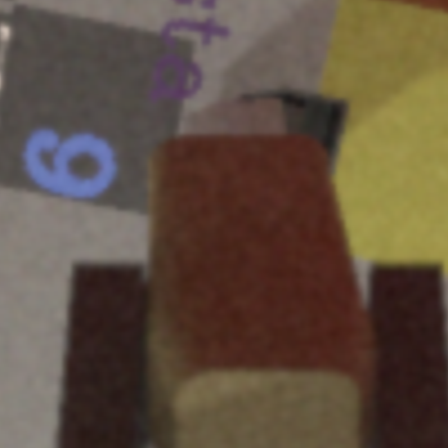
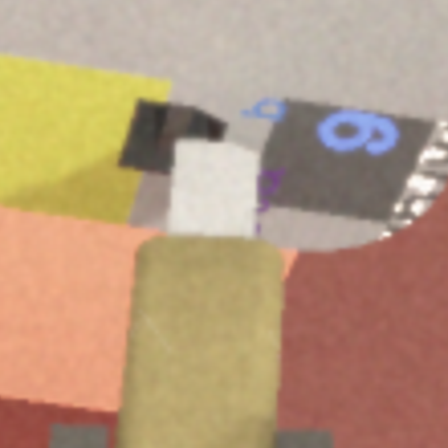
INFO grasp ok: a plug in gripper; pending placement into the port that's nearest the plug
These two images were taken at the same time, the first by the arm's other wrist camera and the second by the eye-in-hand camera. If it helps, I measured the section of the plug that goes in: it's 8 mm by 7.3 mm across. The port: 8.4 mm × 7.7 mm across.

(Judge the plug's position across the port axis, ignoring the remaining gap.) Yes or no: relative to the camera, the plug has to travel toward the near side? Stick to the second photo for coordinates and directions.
Yes
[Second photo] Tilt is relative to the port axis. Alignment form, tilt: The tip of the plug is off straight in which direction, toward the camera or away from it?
The tip is off straight by 4° away from the camera.
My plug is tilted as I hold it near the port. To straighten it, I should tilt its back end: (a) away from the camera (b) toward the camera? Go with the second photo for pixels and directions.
a
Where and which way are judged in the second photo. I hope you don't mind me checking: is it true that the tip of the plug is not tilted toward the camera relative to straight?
Yes
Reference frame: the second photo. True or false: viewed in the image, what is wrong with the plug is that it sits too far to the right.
True
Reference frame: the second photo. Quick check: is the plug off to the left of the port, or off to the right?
It's off to the right.
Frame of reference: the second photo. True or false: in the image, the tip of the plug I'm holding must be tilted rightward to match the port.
False
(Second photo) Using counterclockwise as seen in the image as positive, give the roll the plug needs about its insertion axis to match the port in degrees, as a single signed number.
-12
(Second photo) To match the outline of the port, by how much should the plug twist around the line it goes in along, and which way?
Clockwise, 12°.
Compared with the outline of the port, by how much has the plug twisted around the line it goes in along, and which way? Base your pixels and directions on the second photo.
Anticlockwise, 12°.
